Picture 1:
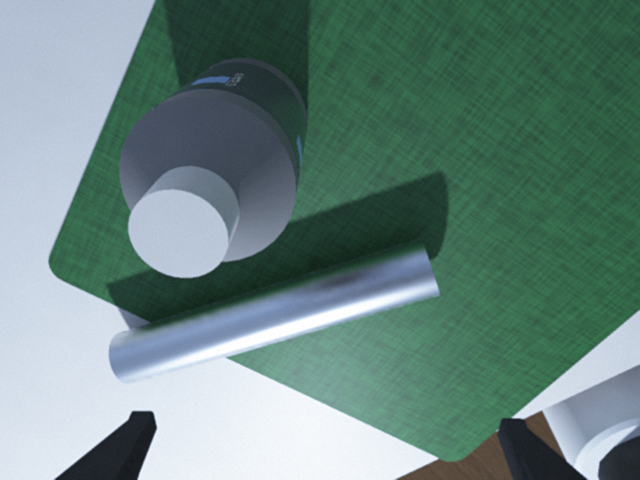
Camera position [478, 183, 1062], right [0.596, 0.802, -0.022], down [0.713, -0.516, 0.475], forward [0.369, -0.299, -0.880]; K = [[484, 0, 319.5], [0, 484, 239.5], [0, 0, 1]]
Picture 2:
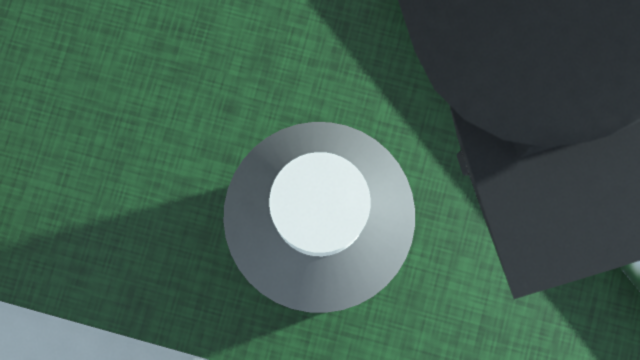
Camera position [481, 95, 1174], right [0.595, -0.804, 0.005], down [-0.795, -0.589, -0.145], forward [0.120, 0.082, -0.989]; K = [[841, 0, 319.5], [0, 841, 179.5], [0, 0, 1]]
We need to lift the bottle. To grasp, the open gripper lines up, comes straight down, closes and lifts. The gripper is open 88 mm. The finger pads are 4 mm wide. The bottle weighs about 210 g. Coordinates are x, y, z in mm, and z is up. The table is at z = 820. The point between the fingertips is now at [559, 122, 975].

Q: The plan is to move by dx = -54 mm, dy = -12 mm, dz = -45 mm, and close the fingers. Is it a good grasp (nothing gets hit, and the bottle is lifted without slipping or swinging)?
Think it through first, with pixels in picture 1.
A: Open fingertips: [49, 215] and [336, 219]
Their height above the table: 110 mm
Way in: clear.
The fingers overlap it by 13 mm from their tips.
Width at the pads: 27 mm
Once gripped, the pads press on it head-on.
Weight: about 210 g
Center of mass: [227, 154], 2 mm horizontally from the middle of where it's gripped
The pads can hold that.
Answer: Yes.

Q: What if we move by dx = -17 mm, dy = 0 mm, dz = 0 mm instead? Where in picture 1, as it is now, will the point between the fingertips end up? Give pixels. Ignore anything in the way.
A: [285, 383]

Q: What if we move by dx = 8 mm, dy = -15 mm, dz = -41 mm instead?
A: [305, 358]
